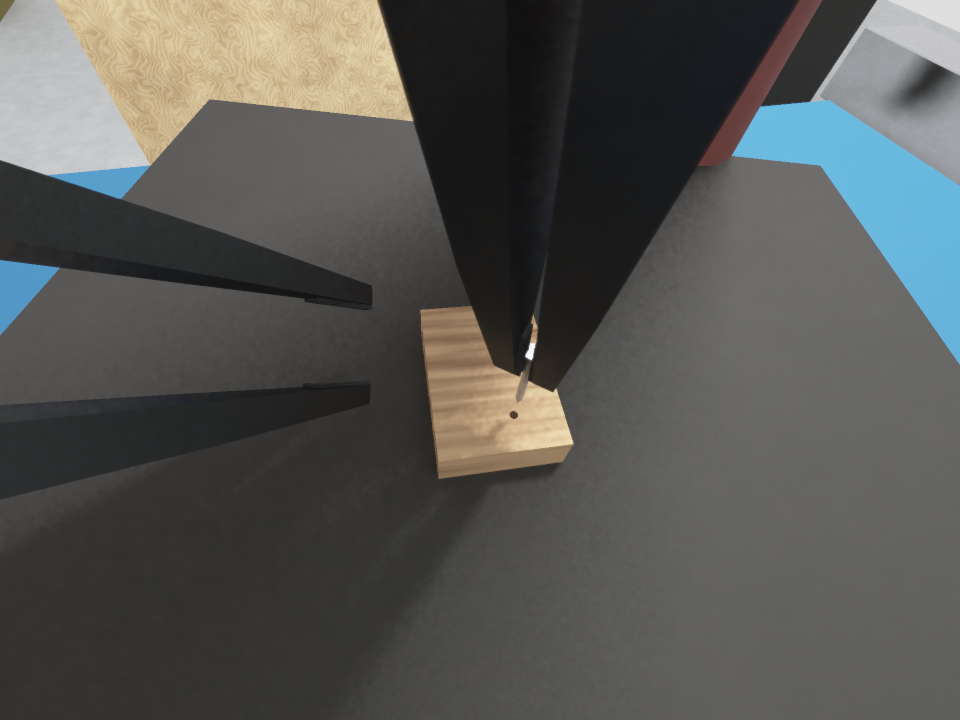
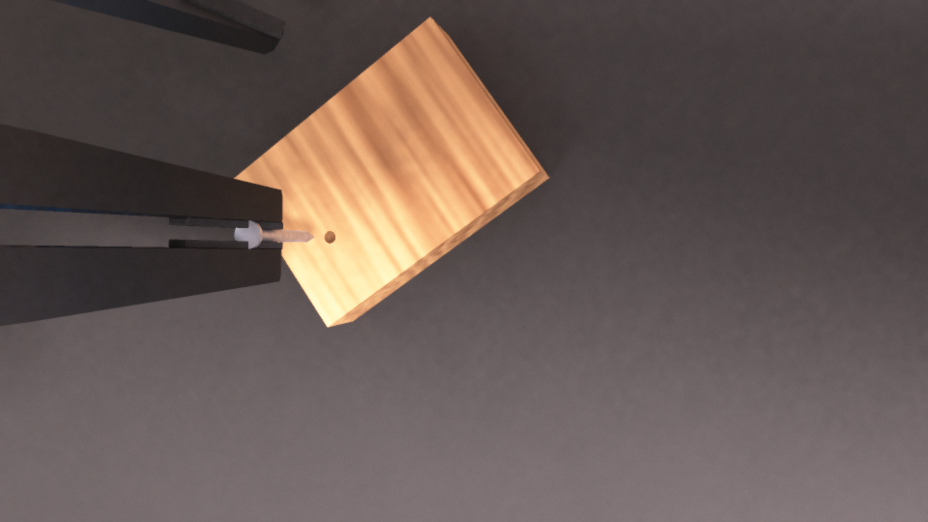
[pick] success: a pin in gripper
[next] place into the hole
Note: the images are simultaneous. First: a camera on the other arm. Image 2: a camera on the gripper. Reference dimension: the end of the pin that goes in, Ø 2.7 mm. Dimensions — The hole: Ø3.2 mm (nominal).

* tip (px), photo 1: (517,402)
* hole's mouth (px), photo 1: (513,414)
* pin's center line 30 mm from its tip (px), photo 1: (532,352)
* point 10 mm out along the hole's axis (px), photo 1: (517,401)
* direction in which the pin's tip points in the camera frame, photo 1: [-0.08, 0.57, 0.82]
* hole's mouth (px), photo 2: (329,237)
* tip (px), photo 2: (313,237)
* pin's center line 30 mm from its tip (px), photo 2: (248,234)
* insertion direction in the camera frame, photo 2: [0.25, -0.01, 0.97]
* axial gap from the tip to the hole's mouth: 9.3 mm
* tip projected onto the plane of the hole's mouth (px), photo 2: (329,237)
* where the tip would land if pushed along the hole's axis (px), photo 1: (513,415)
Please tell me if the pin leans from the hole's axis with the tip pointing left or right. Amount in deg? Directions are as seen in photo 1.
0 deg
